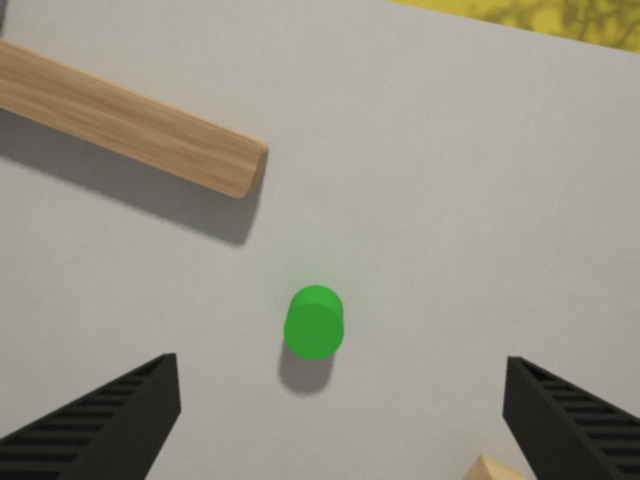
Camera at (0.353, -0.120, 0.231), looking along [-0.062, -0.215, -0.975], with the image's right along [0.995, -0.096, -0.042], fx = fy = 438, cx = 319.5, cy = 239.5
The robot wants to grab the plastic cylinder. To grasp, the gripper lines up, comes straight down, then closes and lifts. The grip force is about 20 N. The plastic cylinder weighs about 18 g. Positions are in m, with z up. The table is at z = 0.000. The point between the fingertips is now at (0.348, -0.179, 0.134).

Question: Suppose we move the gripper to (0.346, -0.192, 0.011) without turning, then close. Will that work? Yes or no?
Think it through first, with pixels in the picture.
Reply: Open fingertips: (261, 281) and (413, 282)
Their height above the table: 0.011 m
Way in: clear.
The fingers overlap it by 0.017 m from their tips.
They only catch its edge, so the first finger pushes it aside.
Answer: No

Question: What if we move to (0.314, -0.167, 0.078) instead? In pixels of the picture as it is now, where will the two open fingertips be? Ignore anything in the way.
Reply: (140, 280) and (354, 280)
